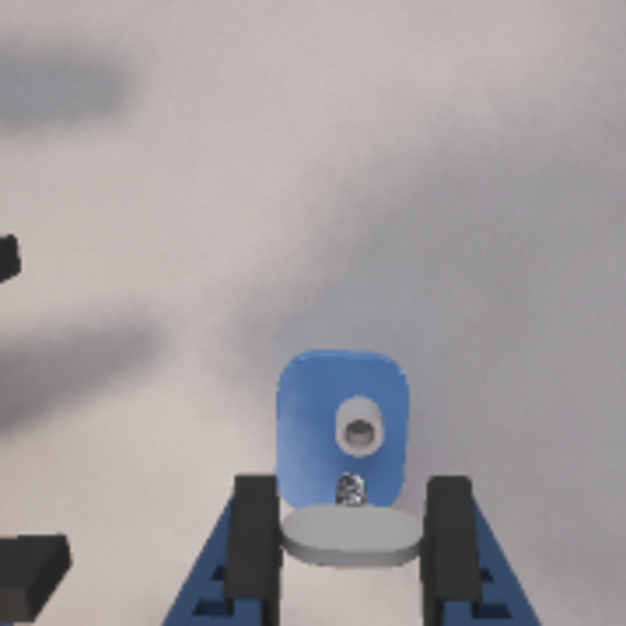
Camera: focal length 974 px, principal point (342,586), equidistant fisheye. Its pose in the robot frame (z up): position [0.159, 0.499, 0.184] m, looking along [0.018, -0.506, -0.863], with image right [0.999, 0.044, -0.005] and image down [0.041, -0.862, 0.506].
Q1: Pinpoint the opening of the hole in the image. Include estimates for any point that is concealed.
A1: (359,434)
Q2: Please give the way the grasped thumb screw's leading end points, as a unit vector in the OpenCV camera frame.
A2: [0.00, -0.51, 0.86]
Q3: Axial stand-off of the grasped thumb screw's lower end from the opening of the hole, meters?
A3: 0.0266 m
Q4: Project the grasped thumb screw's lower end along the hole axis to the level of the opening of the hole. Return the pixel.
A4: (350,427)
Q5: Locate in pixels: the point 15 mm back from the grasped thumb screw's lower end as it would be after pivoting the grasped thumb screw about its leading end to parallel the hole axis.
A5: (351,527)
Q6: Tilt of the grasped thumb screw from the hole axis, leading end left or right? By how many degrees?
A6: 0.2° left
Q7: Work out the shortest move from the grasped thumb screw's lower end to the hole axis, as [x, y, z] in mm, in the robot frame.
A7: [1.8, -1.3, 0.0]
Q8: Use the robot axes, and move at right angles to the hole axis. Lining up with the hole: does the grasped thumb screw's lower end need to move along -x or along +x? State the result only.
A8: +x
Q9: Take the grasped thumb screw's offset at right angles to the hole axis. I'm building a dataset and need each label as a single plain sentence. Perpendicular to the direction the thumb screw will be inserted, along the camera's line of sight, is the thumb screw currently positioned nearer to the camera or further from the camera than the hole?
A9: It is positioned nearer to the camera.
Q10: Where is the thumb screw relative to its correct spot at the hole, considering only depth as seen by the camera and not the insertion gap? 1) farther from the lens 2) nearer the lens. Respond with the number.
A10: 2
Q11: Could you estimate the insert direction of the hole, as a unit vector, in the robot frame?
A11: [0.00, 0.00, -1.00]
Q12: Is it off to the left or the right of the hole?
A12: left
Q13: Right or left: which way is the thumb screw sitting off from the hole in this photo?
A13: left
